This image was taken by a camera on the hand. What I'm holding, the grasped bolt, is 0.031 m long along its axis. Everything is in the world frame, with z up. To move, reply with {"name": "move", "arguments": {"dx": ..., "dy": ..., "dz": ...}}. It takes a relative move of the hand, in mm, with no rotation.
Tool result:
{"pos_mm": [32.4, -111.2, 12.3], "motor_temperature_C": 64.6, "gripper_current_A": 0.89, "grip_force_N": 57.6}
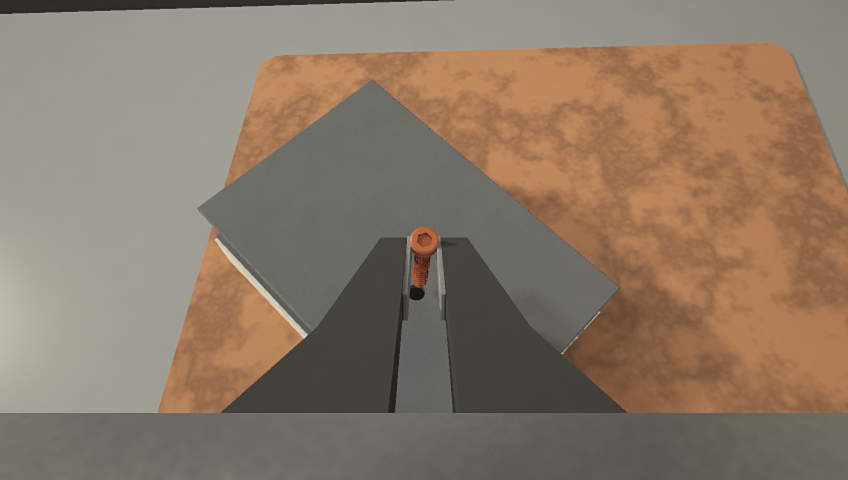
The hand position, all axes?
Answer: [32.4, -111.2, 12.3]
